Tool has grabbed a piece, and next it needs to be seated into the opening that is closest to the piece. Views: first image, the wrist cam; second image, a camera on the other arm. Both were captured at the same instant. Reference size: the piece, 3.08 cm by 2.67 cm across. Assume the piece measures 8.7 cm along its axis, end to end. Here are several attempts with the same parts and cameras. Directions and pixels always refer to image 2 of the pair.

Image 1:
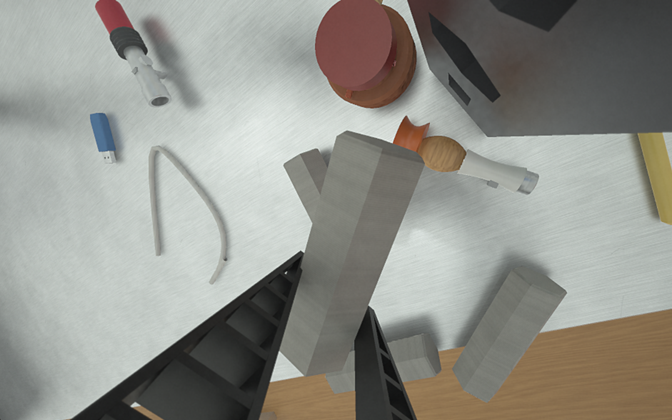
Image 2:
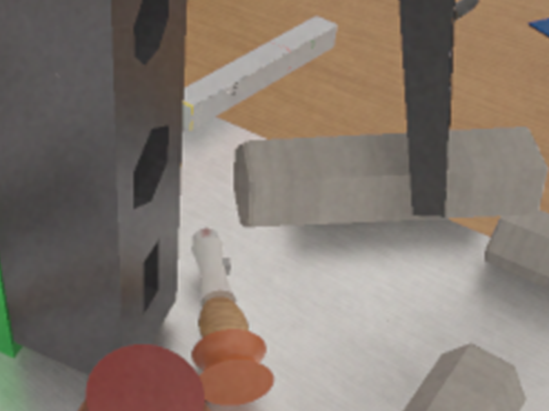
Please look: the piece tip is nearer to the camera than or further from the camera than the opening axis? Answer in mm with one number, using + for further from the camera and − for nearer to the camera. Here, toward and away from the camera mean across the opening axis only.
+0.1
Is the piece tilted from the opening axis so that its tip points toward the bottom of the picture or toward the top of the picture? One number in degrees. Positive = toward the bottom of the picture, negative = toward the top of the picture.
+19
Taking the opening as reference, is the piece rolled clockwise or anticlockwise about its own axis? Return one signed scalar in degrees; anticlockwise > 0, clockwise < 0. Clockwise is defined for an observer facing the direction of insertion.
-15
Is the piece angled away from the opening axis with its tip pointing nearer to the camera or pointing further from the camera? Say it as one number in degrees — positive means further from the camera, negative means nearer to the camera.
-23
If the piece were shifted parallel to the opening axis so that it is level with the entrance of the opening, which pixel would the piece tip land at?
(153, 159)

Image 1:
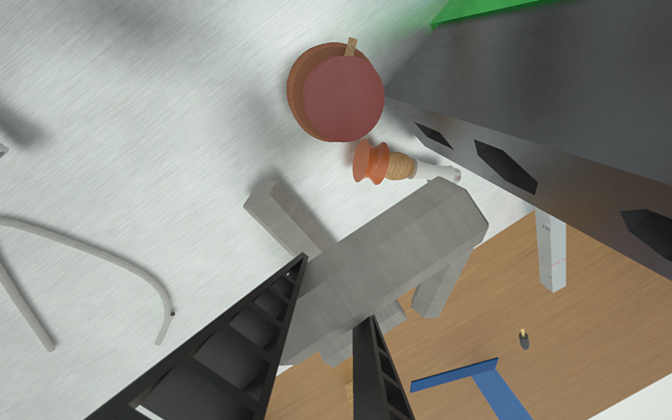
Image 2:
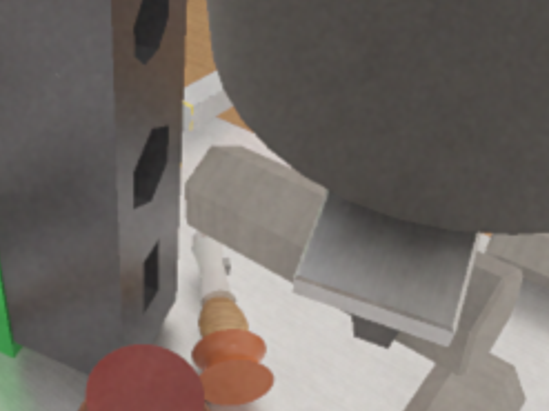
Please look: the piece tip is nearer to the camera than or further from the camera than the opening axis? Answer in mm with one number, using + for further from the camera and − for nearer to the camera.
-4.1
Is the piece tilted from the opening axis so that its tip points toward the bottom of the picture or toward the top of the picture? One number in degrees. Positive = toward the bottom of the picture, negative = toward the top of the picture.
-9
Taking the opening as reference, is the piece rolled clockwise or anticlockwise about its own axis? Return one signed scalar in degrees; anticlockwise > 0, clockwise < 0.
+1
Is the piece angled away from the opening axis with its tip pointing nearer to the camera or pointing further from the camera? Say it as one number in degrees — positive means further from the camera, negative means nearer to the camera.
+16
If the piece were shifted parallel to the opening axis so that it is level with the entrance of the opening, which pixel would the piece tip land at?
(148, 164)

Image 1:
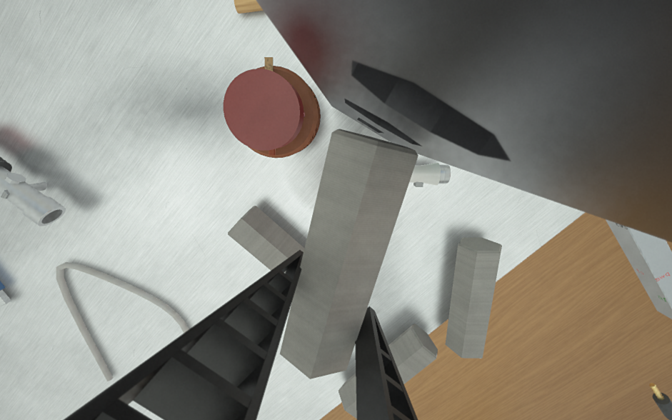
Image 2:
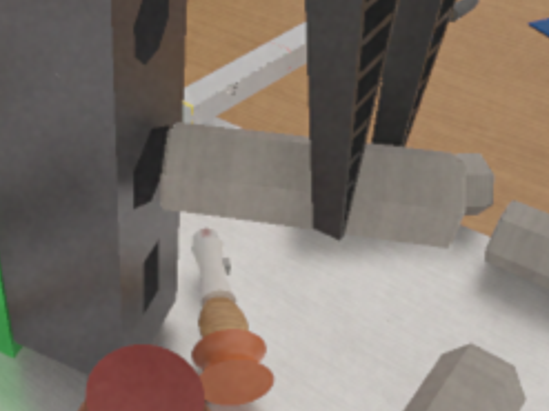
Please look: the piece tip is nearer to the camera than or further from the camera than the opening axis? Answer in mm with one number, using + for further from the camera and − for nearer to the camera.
-1.3
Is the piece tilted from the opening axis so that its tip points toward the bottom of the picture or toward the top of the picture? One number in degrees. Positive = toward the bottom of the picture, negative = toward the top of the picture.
+10
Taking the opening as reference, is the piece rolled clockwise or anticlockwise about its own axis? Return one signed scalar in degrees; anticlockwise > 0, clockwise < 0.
+1
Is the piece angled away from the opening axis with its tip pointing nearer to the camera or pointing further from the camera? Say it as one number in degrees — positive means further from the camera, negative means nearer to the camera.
-13
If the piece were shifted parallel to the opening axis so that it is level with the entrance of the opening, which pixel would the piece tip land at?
(152, 160)
